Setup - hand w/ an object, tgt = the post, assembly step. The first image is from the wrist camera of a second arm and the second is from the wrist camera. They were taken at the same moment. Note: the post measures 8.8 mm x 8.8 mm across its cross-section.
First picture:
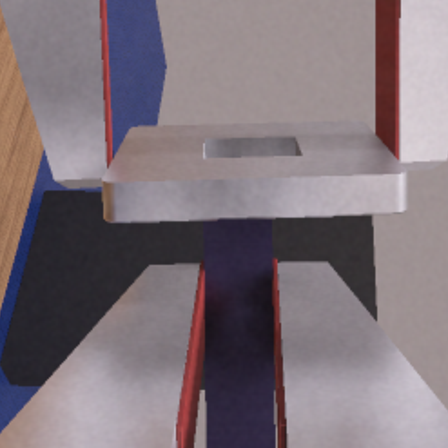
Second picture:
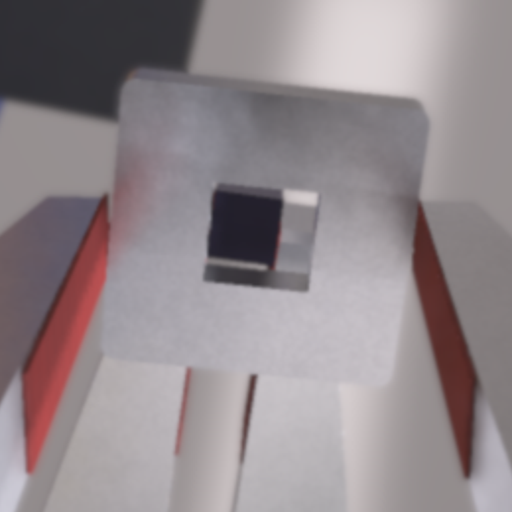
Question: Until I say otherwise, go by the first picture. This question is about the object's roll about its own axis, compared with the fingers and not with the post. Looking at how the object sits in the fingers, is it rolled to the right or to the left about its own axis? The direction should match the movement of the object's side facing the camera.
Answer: left
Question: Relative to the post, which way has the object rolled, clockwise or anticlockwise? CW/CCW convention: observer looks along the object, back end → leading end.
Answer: anticlockwise
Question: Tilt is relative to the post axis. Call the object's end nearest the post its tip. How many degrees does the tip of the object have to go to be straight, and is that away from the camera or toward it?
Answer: 12°, toward the camera
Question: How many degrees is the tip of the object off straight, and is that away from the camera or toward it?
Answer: 12°, away from the camera
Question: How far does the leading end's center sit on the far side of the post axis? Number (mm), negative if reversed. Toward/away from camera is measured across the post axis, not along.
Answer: 2.2
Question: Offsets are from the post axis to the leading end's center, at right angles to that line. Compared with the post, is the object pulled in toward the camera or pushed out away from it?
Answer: Pushed out
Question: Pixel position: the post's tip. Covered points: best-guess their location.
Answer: (238, 212)
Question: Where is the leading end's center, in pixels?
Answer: (252, 182)
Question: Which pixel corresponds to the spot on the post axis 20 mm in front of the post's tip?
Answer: (236, 63)
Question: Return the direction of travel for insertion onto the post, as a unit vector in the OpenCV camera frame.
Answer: [0.02, 1.00, -0.06]
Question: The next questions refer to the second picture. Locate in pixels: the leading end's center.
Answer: (262, 220)
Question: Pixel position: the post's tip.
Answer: (245, 228)
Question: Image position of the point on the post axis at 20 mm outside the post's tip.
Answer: (243, 273)
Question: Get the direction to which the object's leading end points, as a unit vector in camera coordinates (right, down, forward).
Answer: [0.01, -0.22, 0.98]
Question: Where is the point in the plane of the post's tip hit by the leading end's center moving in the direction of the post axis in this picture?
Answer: (262, 213)
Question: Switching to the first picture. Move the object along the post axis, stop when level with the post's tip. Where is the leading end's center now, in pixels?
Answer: (252, 211)
